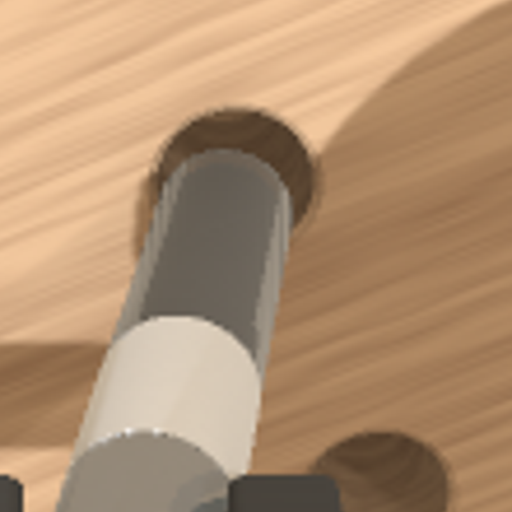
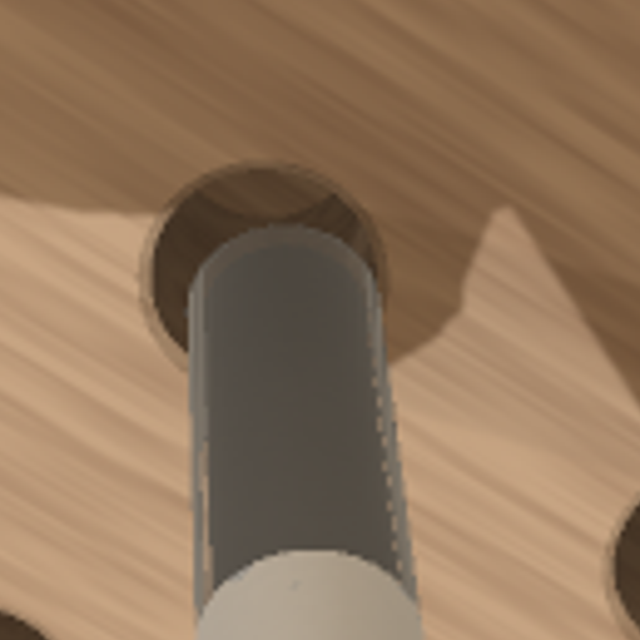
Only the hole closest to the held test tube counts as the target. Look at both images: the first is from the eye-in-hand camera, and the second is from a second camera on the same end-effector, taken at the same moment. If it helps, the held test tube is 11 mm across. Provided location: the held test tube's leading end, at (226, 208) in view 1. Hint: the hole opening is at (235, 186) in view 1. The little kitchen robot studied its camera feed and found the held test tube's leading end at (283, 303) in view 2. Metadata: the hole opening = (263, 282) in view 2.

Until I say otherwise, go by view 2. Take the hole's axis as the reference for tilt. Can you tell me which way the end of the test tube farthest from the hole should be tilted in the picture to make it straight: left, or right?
Left

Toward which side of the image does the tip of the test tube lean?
Left

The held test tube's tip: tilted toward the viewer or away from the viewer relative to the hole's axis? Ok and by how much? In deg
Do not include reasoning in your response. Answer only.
8.2 deg toward

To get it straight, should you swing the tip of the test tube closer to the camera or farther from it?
farther

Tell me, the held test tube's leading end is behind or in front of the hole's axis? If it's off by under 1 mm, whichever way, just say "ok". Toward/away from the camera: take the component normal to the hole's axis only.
ok
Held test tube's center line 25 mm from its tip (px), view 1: (194, 333)
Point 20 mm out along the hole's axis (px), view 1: (249, 292)
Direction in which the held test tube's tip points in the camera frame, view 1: [0.16, -0.40, 0.90]
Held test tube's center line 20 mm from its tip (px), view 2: (297, 487)
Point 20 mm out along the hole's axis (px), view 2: (260, 412)
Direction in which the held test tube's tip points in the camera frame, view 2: [-0.02, -0.57, 0.82]
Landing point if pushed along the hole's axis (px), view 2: (283, 287)
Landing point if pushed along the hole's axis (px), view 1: (224, 195)

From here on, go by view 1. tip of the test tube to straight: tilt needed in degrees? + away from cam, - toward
-3.7°

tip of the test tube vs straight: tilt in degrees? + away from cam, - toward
+3.7°
